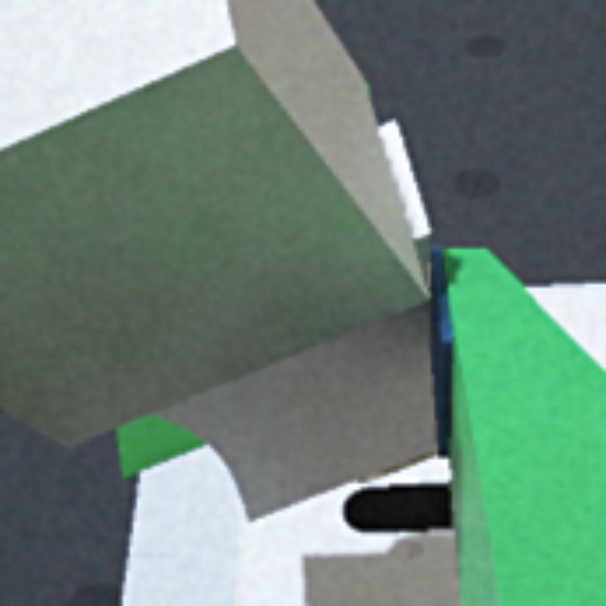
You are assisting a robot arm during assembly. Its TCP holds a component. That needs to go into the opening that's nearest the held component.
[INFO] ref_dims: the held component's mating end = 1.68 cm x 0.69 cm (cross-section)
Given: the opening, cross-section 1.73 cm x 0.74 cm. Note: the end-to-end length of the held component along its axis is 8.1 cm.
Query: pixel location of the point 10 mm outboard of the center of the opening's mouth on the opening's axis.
[410, 453]

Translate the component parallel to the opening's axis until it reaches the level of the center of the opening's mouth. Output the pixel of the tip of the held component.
[410, 518]

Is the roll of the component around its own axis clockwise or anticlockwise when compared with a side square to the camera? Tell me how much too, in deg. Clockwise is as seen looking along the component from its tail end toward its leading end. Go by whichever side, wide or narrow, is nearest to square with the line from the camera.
Clockwise, 27°

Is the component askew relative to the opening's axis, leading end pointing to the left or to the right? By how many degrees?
Right, 19°

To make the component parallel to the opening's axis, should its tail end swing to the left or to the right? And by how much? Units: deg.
Right, 19°

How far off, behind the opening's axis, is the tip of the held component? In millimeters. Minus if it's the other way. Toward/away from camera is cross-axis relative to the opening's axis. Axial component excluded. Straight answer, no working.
-1.7

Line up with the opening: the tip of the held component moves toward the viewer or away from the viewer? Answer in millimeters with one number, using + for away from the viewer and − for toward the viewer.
1.7

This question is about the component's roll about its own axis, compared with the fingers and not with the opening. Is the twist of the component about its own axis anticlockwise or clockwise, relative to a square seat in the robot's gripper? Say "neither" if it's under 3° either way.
Anticlockwise

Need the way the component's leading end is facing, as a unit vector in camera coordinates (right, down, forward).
[0.31, 0.47, 0.83]

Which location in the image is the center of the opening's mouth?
[413, 507]

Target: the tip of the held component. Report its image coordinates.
[406, 440]

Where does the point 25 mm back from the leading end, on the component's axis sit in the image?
[320, 355]

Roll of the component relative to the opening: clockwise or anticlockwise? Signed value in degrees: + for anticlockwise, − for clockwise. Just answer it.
8

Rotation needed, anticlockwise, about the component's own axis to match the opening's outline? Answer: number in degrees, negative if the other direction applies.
-8

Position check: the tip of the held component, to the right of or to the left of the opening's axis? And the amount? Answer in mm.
Left, 0.4 mm

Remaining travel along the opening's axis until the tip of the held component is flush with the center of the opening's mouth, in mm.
14.3 mm

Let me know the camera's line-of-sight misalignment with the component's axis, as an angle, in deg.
28°

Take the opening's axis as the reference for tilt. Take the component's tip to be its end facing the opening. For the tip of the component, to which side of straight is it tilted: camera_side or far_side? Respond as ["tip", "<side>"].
["tip", "far_side"]
